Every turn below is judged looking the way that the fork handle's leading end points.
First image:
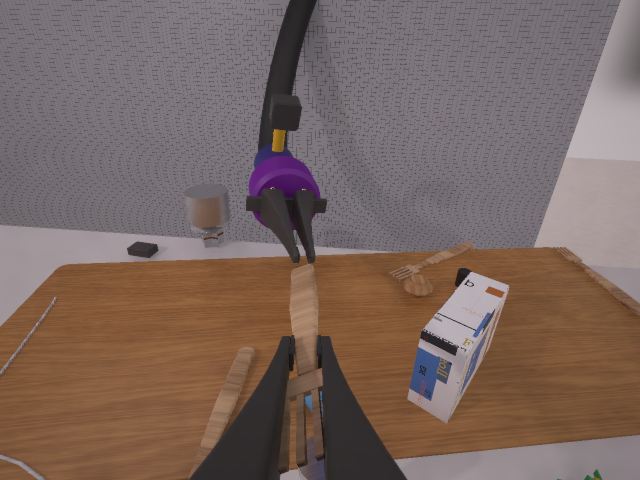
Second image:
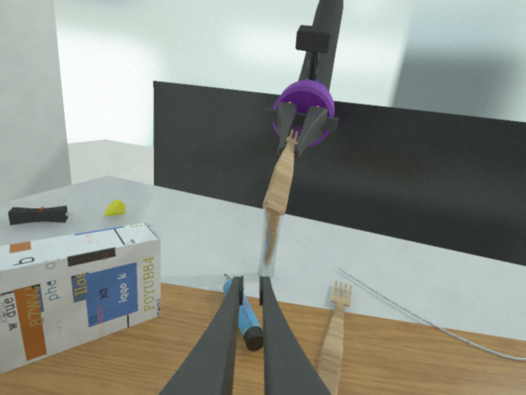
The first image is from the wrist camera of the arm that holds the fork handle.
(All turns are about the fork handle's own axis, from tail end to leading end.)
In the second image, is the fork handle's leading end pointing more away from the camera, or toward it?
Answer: toward
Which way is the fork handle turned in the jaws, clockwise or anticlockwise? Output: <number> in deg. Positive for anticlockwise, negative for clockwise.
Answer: 20
